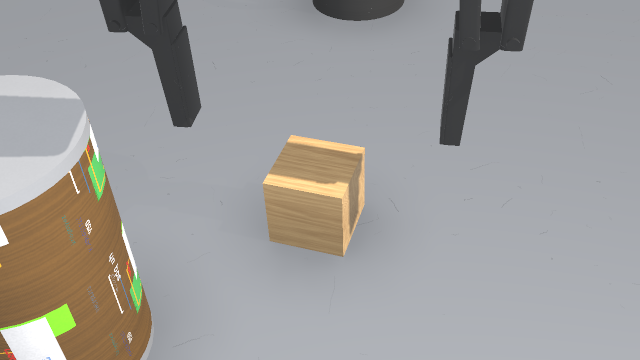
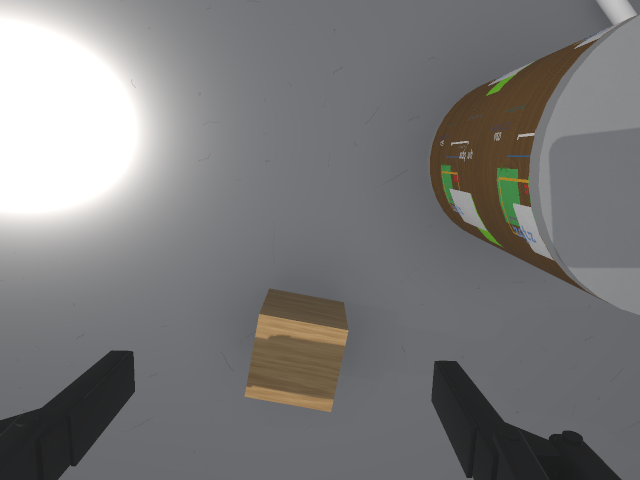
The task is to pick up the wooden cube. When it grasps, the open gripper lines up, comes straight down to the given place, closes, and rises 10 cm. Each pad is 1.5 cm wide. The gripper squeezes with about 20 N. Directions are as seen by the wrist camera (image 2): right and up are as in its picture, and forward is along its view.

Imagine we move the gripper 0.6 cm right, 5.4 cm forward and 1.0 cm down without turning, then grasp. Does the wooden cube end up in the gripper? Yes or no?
Yes
